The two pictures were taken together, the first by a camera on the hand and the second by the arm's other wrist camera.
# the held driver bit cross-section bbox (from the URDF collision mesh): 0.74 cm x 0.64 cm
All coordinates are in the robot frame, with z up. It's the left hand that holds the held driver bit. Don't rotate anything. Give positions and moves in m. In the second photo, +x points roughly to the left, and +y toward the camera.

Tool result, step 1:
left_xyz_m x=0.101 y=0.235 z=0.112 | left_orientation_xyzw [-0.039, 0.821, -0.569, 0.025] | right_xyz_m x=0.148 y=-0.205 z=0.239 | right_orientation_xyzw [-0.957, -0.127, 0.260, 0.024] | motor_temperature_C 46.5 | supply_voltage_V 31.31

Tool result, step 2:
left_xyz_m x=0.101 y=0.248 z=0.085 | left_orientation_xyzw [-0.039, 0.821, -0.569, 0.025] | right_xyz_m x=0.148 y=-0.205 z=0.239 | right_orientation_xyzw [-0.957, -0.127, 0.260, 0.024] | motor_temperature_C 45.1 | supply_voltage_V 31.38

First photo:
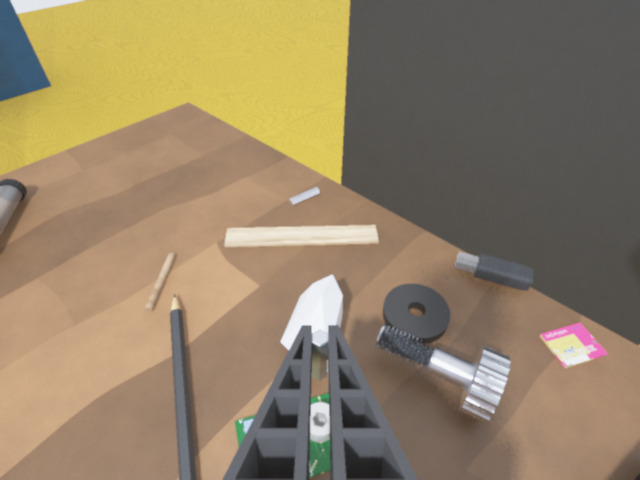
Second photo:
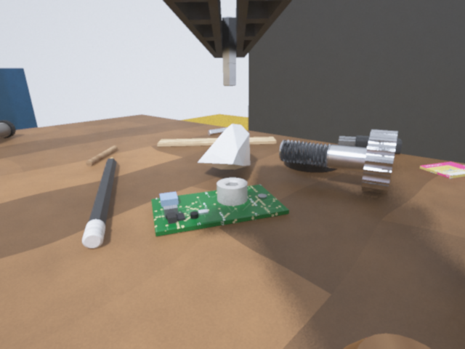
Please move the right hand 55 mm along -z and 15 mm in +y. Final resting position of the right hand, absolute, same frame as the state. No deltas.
x=0.148 y=-0.190 z=0.184

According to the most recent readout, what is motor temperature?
45.1 C
